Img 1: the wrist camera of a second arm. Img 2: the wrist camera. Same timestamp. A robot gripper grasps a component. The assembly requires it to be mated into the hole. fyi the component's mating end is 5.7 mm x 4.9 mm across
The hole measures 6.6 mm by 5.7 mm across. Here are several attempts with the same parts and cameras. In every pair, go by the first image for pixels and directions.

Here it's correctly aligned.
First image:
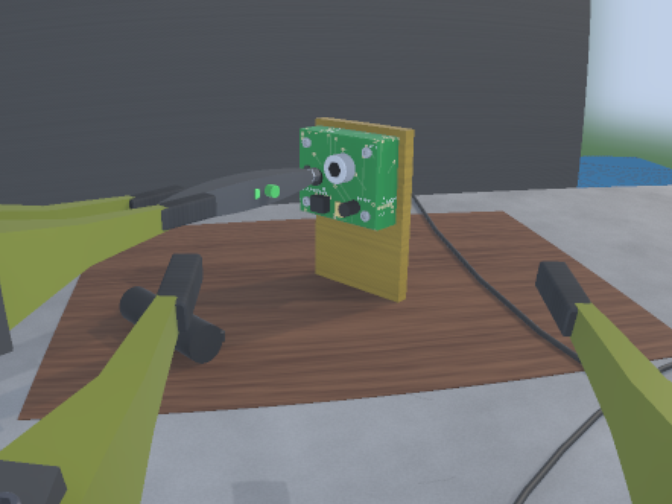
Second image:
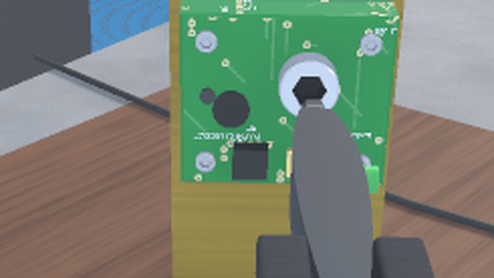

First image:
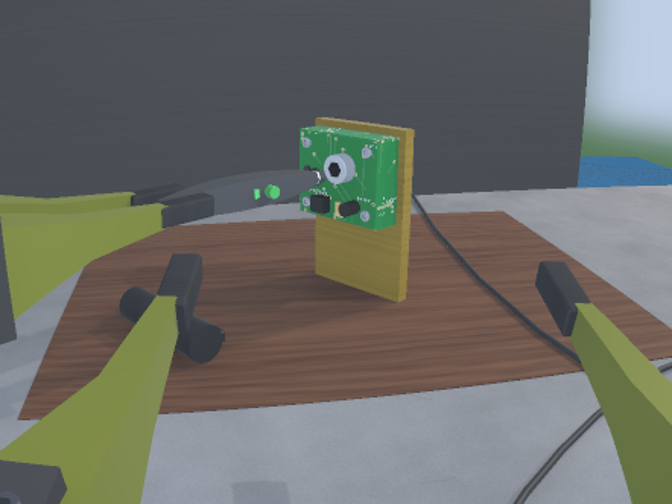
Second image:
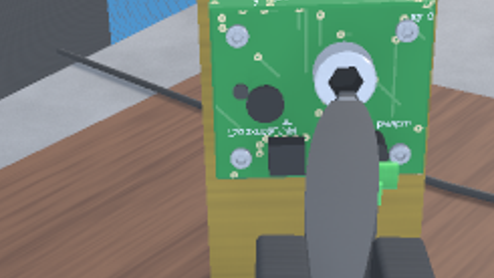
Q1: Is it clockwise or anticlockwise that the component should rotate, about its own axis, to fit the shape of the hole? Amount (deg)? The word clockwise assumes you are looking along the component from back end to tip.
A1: 0°
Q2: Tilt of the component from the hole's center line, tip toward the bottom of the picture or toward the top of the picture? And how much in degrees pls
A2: down, 2°
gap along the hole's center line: 7.1 mm

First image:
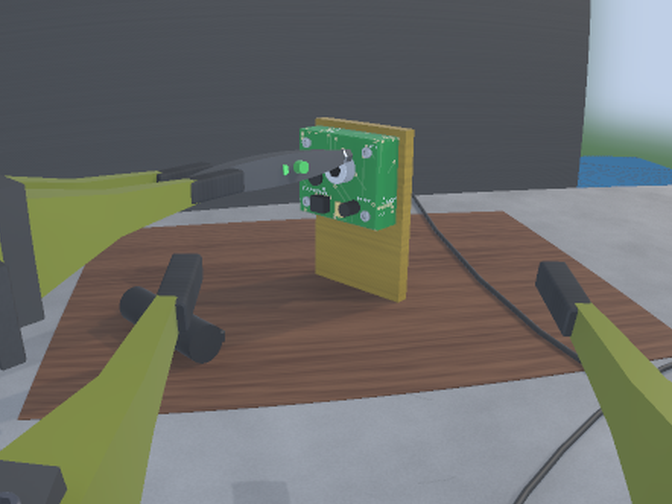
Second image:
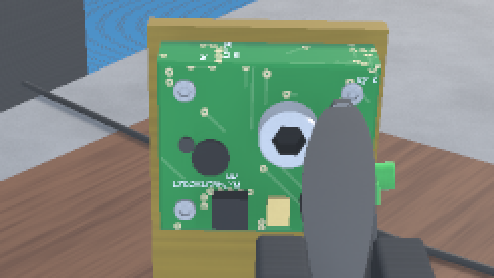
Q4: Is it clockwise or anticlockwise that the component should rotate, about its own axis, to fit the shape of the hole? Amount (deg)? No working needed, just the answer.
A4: clockwise, 6°
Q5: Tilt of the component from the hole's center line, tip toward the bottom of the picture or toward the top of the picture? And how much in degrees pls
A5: down, 1°
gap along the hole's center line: 2.7 mm

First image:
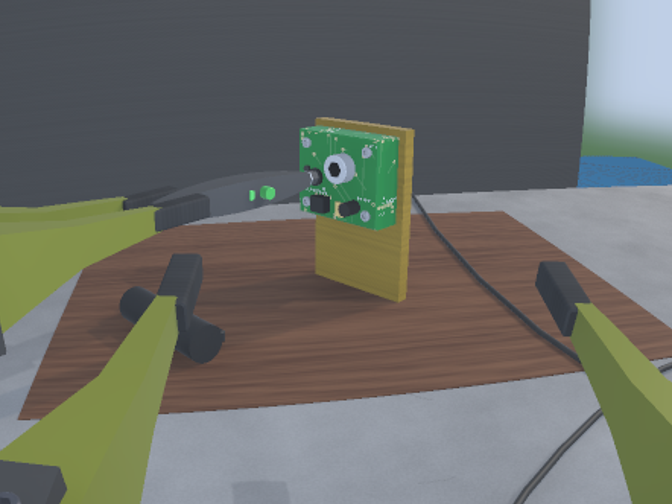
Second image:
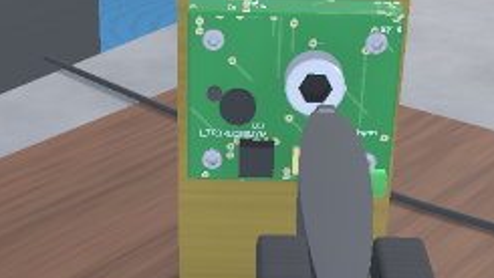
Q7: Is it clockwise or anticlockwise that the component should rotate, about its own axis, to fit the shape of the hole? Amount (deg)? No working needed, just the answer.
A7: clockwise, 1°
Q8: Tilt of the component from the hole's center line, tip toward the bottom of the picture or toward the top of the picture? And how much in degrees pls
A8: down, 1°
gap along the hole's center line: 13.5 mm

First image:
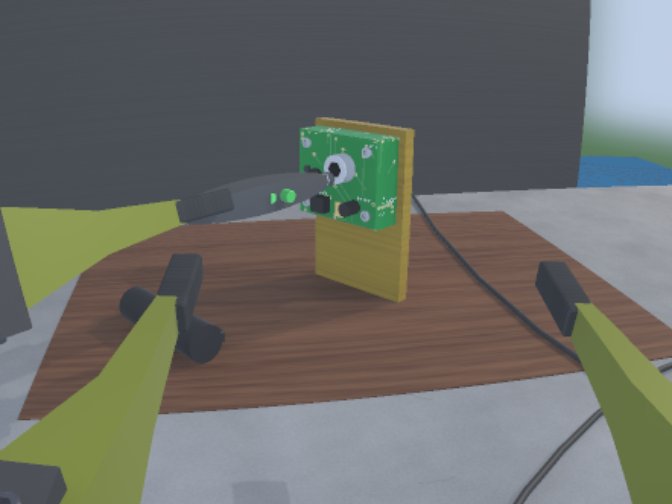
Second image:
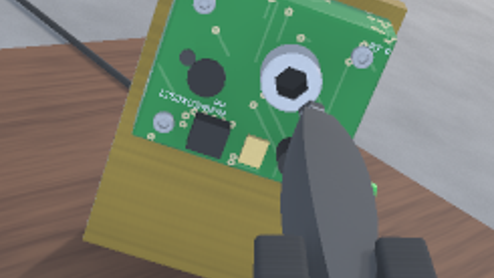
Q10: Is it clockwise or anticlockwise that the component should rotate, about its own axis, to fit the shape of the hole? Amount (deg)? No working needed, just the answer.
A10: anticlockwise, 1°
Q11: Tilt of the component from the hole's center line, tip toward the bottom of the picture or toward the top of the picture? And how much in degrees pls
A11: 0°
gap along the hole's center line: 7.7 mm
